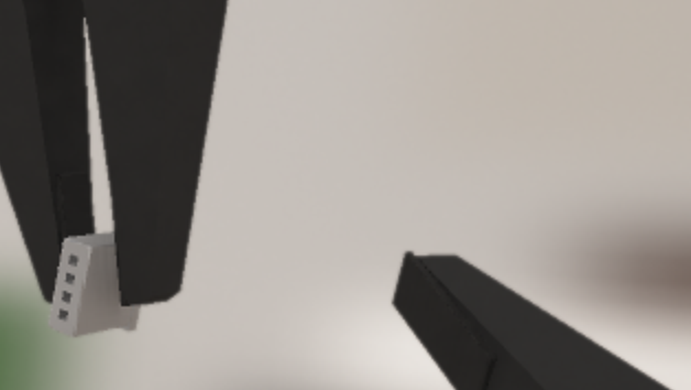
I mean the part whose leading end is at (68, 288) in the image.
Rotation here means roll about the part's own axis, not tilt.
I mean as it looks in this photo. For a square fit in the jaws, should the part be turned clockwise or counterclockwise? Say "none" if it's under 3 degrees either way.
counterclockwise
